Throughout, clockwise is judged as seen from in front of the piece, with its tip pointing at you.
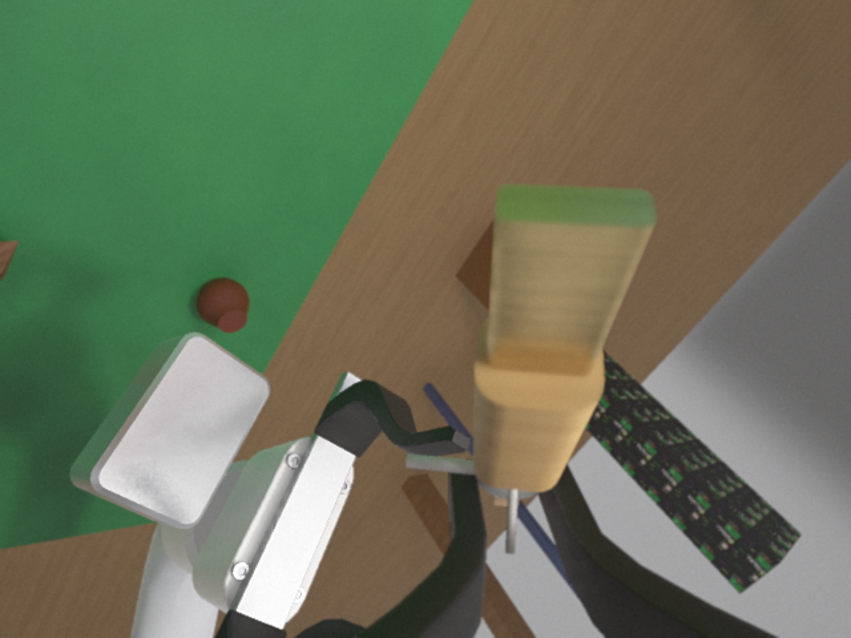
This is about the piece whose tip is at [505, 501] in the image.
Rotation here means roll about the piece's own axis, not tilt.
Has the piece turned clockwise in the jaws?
no
